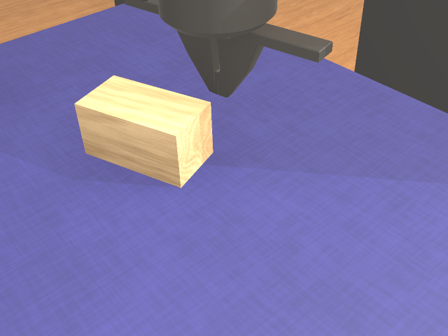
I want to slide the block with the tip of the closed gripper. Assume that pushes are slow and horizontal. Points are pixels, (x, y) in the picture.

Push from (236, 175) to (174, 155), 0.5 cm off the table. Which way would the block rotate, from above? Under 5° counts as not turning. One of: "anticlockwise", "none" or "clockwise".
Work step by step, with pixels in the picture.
In the picture, it goes mostly left.
The center of mass is at (145, 128). Projected to the push's height, it's at (147, 145).
The push's line passes through the center of mass.
Pushing left, through the center of mass, slides it with almost no turn.
Answer: none
